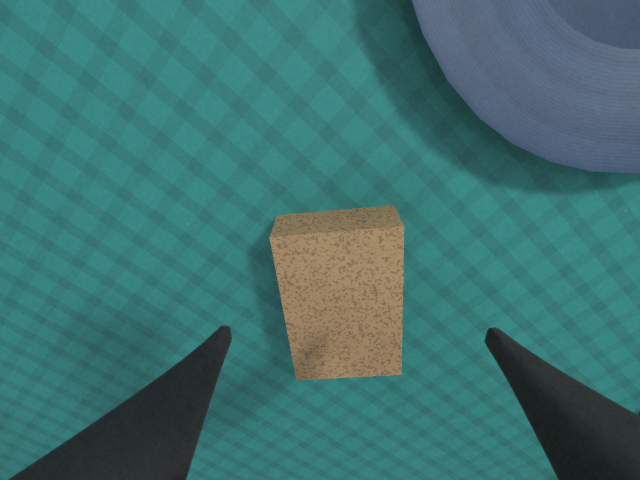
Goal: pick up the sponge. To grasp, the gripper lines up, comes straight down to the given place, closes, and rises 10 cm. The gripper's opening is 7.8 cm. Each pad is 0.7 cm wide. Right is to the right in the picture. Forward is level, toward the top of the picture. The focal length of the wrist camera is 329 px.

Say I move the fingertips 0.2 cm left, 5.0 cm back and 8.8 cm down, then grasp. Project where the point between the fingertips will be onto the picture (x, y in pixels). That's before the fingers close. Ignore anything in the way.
(338, 294)

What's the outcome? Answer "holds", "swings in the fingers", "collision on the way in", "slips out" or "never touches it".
holds

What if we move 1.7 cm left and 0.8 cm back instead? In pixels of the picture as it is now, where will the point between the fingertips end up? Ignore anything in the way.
(302, 353)

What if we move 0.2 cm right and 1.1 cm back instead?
(360, 361)

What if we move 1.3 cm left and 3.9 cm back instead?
(315, 415)

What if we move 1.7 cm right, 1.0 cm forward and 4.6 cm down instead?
(390, 237)

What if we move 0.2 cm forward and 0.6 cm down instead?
(356, 315)

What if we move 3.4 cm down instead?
(350, 273)
